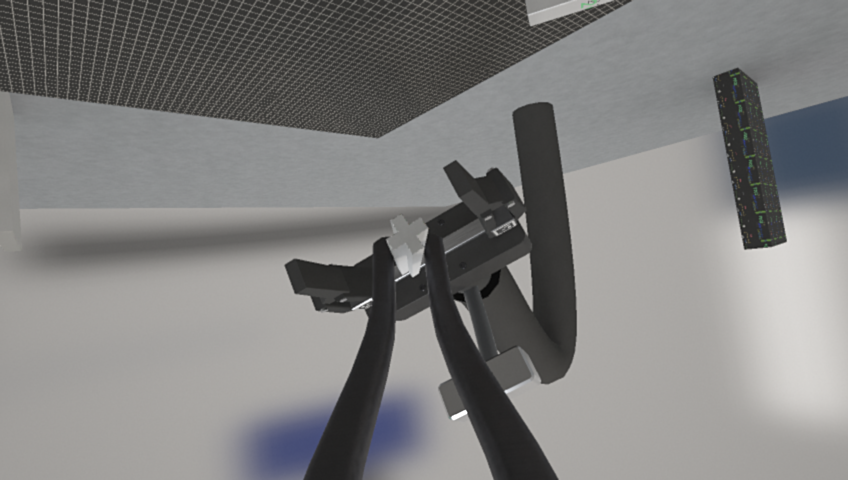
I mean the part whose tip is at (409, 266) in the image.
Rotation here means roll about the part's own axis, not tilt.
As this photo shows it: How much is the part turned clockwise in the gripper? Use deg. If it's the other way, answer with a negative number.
-29
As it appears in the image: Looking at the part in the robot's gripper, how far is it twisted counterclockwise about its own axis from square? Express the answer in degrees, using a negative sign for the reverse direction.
29
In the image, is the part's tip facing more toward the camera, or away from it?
away
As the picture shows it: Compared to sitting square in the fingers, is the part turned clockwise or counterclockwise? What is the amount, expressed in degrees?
counterclockwise, 29 degrees
